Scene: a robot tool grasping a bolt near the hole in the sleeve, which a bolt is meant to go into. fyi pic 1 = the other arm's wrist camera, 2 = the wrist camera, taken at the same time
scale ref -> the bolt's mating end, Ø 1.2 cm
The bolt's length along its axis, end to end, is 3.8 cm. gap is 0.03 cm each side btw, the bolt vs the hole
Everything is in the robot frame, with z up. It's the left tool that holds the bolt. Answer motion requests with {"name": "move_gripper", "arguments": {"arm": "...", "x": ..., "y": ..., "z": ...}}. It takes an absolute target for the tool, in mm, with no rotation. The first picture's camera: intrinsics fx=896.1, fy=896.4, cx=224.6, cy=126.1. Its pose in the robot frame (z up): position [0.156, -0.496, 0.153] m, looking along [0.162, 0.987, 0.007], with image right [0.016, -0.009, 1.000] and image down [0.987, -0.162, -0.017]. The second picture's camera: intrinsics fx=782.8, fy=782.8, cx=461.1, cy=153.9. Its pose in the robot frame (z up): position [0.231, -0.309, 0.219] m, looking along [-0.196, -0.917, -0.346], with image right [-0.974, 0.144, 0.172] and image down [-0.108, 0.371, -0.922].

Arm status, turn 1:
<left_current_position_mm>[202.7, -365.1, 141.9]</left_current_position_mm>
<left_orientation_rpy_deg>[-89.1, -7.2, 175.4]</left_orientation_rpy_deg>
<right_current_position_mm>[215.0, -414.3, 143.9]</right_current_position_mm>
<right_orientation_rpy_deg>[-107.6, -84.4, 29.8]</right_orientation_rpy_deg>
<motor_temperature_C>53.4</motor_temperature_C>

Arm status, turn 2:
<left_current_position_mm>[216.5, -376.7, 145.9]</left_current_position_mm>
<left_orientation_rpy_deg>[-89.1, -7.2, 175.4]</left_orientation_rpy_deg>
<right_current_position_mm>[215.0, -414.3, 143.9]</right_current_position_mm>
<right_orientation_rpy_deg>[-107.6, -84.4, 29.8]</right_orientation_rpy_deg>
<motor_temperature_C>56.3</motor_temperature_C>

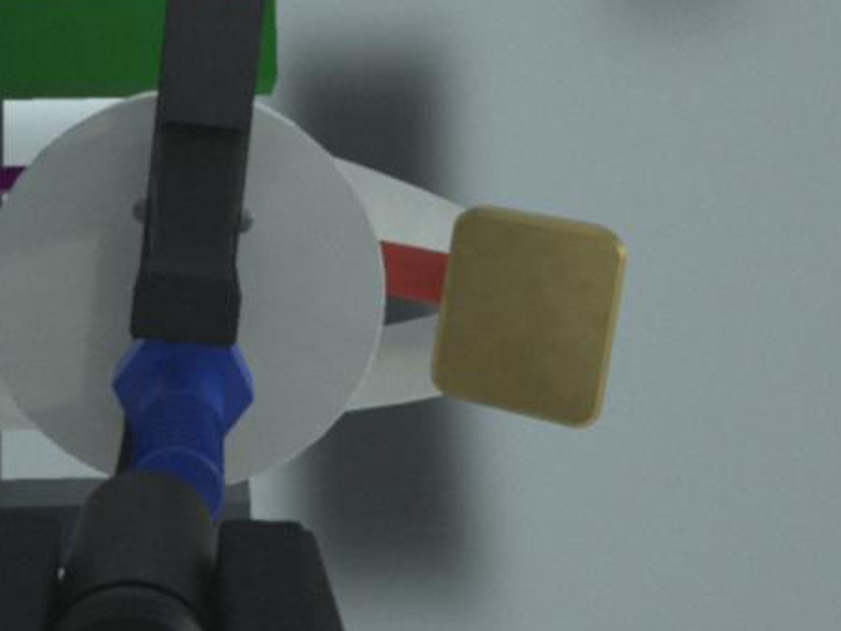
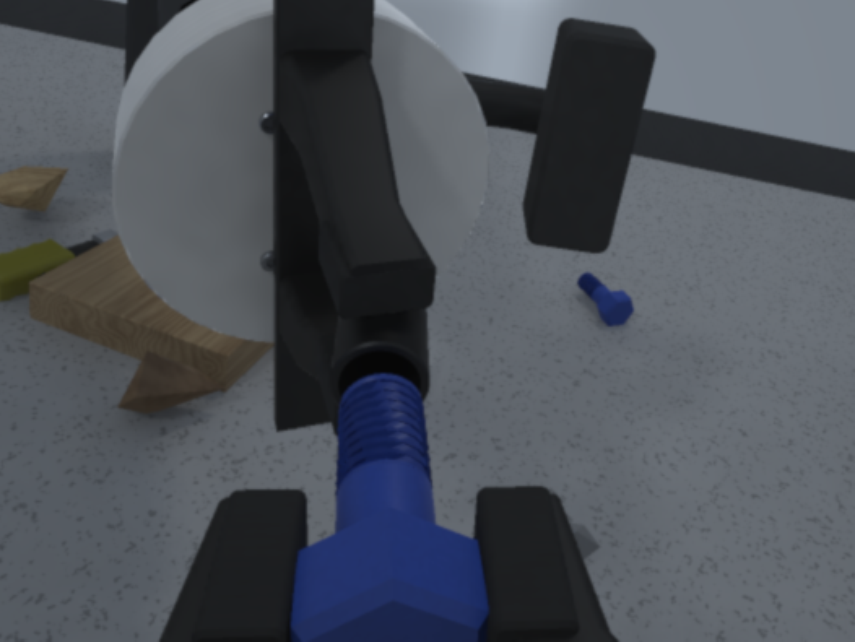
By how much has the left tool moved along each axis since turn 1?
[13.8, -11.6, 4.0]
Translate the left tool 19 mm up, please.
{"name": "move_gripper", "arguments": {"arm": "left", "x": 216.5, "y": -376.7, "z": 164.9}}
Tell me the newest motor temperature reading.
56.3 C
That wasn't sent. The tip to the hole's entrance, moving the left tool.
{"name": "move_gripper", "arguments": {"arm": "left", "x": 215.9, "y": -385.2, "z": 143.0}}
